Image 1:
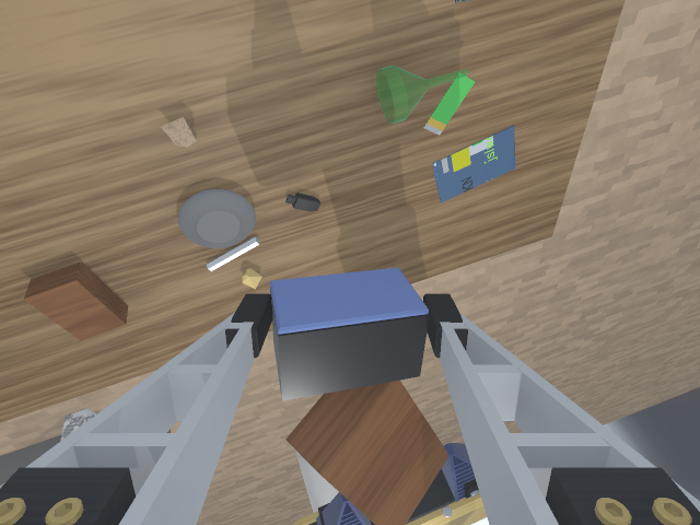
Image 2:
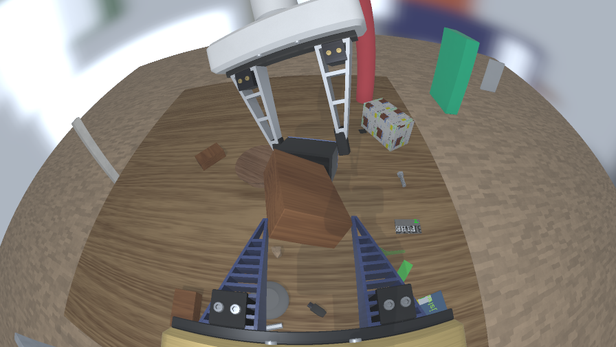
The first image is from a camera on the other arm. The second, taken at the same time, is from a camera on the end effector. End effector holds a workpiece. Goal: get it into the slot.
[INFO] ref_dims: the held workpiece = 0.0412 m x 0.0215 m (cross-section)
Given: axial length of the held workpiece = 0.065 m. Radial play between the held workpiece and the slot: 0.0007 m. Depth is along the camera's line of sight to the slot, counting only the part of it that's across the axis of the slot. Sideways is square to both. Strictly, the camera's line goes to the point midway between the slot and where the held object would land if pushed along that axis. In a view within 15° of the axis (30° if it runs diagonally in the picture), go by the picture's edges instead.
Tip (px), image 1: [340, 406]
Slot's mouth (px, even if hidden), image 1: [344, 359]
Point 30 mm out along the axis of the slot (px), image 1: [341, 417]
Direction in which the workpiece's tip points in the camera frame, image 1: [-0.43, -0.73, -0.54]
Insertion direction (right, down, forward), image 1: [0.04, -0.88, -0.46]
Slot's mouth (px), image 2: [303, 167]
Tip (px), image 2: [293, 168]
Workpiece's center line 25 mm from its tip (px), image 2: [299, 188]
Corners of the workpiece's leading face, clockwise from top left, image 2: [274, 148], [323, 165], [311, 186], [263, 172]
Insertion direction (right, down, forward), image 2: [0.30, -0.52, 0.80]
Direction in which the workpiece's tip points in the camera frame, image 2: [-0.20, -0.53, 0.82]
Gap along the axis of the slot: 15.4 mm
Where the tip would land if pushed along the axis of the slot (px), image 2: [300, 159]
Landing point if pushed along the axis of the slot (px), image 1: [341, 374]
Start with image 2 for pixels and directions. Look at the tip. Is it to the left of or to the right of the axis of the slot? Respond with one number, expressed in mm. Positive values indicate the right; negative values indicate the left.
-5.8
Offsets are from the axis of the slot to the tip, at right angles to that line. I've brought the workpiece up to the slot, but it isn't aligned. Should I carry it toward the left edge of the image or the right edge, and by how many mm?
The right edge, 5.8 mm
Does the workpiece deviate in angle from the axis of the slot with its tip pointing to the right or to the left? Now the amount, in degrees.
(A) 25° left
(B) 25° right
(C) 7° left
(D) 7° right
A
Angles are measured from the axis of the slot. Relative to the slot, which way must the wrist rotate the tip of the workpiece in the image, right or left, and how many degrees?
Right, 25 degrees
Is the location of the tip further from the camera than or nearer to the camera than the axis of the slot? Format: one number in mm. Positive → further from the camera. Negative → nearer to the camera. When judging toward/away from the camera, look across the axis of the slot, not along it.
-4.5
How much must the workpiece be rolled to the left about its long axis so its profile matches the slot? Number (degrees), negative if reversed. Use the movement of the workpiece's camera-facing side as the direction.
28
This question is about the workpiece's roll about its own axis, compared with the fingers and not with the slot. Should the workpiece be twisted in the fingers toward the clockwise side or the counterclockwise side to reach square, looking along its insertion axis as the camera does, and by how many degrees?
the counterclockwise side, 28 degrees
